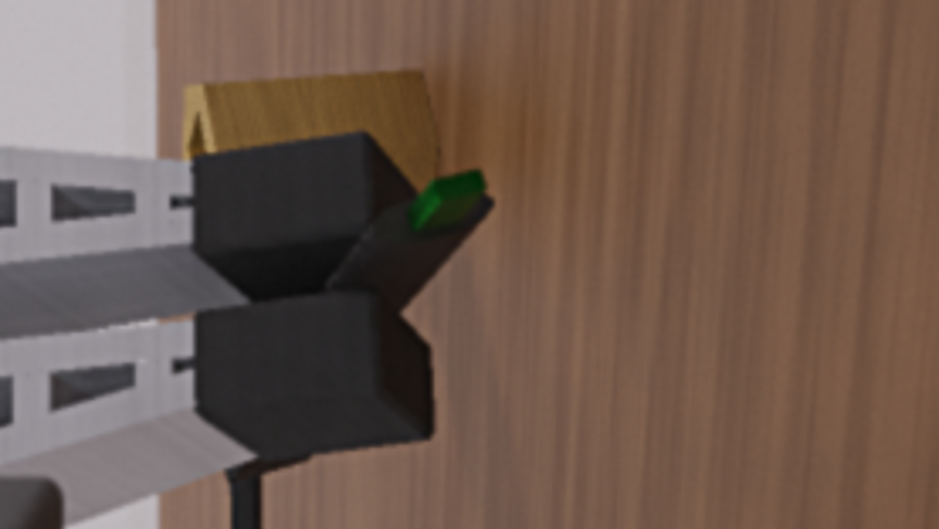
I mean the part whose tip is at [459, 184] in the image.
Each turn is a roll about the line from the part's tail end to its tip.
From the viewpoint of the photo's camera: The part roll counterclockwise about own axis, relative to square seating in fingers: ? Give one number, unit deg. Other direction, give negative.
16
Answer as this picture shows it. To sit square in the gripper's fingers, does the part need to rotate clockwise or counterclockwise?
clockwise
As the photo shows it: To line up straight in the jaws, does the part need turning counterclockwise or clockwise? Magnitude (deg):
clockwise, 16°
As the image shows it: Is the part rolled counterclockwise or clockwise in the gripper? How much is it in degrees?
counterclockwise, 16°
